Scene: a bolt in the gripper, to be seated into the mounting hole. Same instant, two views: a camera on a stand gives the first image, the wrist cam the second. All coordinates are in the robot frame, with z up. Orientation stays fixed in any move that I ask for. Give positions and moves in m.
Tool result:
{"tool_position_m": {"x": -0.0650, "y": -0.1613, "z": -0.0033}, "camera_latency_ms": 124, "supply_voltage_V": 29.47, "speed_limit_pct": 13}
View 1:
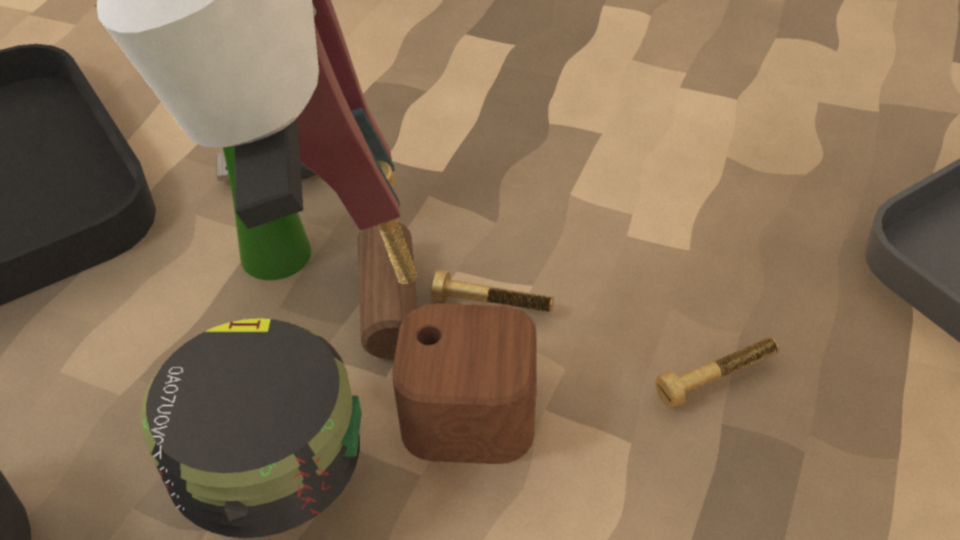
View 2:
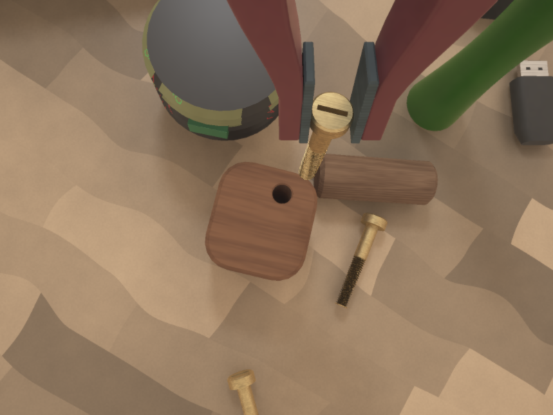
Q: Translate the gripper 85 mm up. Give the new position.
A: {"x": -0.0650, "y": -0.1613, "z": 0.0817}

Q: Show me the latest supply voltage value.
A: 29.47 V
